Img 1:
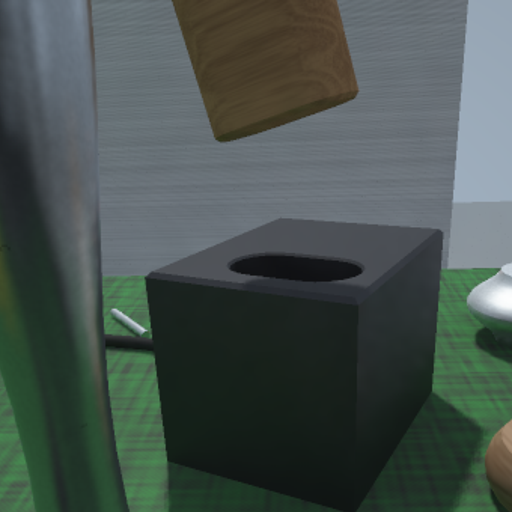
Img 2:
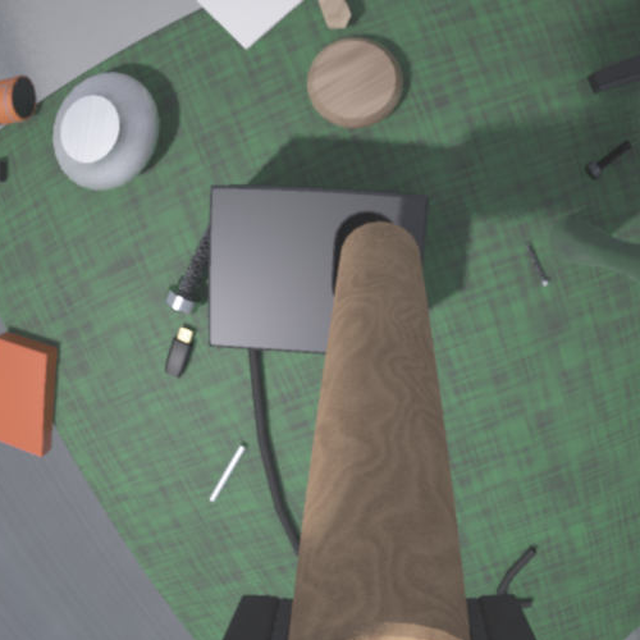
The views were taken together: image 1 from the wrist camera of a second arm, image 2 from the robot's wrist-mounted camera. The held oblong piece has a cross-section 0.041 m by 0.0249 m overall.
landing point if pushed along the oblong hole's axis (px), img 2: (379, 262)
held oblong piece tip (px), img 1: (286, 120)
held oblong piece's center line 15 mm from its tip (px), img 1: (269, 61)
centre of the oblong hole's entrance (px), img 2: (366, 264)

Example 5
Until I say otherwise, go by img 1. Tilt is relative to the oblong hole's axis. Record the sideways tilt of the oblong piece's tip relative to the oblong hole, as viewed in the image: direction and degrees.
Right, 15°

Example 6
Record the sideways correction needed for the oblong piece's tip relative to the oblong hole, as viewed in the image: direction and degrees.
Left, 15°
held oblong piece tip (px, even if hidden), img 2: (380, 280)

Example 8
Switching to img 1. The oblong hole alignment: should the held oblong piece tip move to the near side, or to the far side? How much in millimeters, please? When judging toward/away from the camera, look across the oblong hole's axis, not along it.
far side, 4.9 mm
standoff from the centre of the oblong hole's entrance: 41.0 mm
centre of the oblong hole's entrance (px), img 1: (294, 265)

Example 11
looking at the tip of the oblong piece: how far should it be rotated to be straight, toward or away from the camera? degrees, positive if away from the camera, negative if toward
+7°

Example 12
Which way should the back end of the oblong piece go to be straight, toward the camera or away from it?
Toward the camera, by 7°.

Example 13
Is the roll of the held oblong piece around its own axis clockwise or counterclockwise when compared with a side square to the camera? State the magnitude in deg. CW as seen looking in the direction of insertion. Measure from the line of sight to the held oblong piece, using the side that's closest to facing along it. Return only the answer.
clockwise, 23 degrees

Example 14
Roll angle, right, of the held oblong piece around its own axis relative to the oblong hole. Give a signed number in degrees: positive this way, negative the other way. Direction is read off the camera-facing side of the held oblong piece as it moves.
+4
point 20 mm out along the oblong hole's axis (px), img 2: (365, 272)
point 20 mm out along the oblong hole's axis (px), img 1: (293, 197)
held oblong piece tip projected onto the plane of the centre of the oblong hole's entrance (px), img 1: (289, 270)
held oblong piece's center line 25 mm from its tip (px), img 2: (380, 318)

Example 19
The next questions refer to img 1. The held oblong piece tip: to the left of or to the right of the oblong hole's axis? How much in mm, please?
left, 1.4 mm

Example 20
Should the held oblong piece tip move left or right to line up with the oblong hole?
right

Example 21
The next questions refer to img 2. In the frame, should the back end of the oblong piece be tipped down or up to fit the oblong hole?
up

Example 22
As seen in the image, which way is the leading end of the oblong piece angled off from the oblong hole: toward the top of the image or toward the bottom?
top
